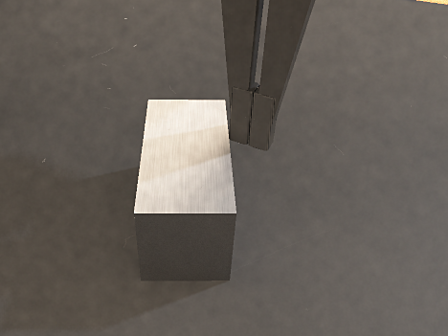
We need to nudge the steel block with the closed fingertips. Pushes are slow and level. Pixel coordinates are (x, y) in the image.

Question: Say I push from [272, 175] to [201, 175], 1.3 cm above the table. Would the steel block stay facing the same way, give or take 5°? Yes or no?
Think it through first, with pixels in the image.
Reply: In the image, it goes mostly left.
The center of mass is at [186, 183]. Projected to the push's height, it's at [186, 196].
The push's line passes above the center of mass.
Pushing left, above the center of mass, turns it counterclockwise.
Answer: No
